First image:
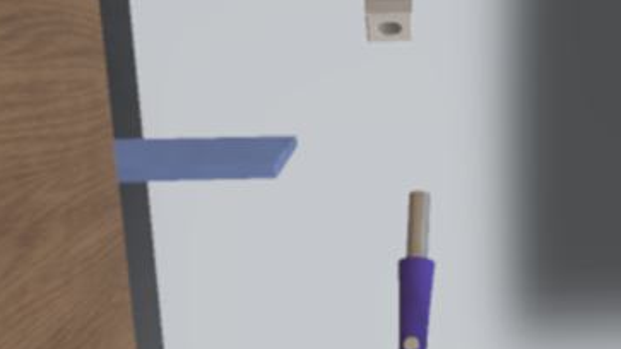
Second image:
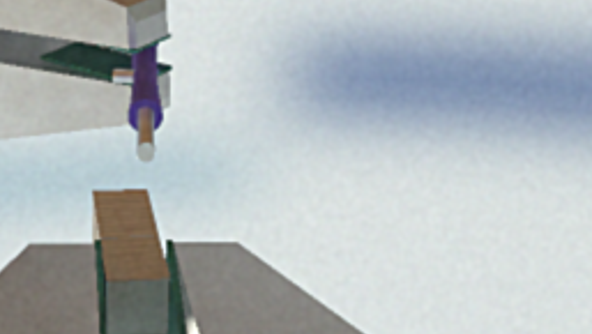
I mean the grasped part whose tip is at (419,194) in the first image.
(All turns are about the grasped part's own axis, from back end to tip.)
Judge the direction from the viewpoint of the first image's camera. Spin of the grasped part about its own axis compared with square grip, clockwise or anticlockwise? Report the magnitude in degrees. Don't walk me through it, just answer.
Anticlockwise, 5°
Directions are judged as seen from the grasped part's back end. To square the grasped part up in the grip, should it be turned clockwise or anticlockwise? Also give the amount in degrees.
Clockwise, 5°
